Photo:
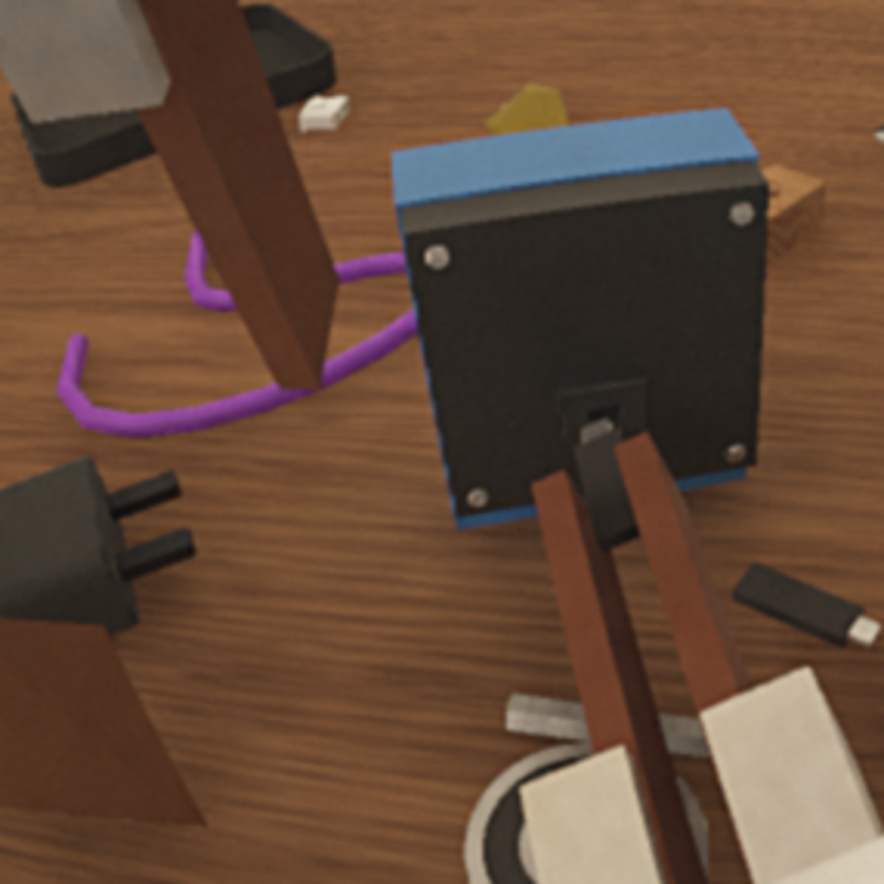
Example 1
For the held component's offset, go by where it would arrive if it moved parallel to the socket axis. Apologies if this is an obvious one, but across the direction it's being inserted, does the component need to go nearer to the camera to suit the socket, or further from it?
nearer
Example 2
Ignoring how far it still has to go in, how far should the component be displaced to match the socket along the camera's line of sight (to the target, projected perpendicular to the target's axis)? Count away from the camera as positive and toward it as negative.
-2.6 mm
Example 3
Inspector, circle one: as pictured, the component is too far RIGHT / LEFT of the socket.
Left
